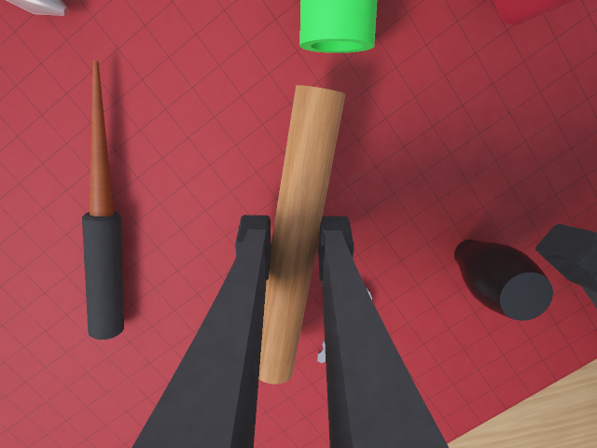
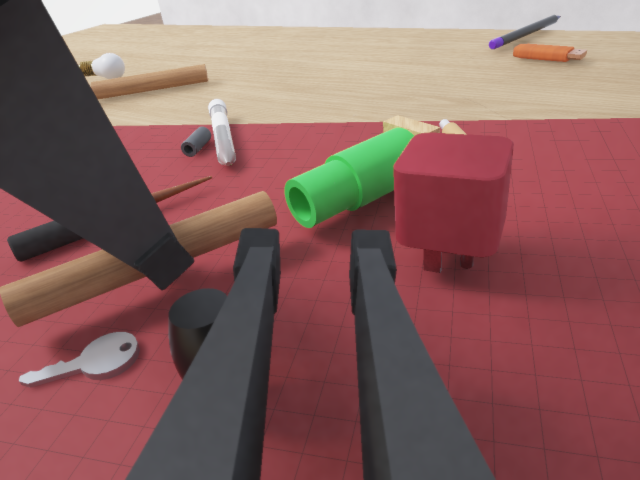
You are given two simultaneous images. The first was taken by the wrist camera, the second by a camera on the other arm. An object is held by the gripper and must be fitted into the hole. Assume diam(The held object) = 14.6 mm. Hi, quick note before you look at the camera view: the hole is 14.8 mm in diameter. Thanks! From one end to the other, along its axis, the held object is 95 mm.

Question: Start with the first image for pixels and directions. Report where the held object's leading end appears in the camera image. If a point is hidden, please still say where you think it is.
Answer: (320, 90)
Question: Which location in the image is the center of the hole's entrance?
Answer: (336, 46)
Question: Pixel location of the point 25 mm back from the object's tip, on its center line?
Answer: (306, 175)
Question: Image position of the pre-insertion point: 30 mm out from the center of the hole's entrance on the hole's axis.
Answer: (332, 153)
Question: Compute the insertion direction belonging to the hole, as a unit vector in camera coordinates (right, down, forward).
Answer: [0.02, -0.97, -0.25]
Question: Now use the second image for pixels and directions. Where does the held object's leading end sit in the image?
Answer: (268, 208)
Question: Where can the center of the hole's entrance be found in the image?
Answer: (299, 204)
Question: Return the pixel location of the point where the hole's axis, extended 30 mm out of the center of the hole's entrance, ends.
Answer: (236, 234)
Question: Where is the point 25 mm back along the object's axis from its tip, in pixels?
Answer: (209, 230)
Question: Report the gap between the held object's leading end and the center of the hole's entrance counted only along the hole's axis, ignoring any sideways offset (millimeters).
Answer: 12.0
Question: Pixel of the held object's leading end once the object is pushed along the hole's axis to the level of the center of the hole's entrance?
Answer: (292, 197)
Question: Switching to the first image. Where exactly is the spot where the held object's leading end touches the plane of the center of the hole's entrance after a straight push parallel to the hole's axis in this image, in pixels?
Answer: (322, 45)
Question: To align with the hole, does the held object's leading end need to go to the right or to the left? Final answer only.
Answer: right
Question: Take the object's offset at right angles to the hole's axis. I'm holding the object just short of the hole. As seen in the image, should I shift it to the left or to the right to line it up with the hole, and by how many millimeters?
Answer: To the right, 4.2 mm
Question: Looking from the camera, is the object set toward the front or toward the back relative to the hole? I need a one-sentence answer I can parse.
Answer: It is set toward the front.
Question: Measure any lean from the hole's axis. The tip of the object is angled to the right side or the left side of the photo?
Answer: It is angled to the right side.
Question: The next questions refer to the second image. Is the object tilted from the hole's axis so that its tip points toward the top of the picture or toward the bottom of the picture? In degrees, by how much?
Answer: 4 degrees down
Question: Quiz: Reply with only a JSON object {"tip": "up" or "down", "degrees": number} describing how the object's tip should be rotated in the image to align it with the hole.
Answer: {"tip": "up", "degrees": 4}
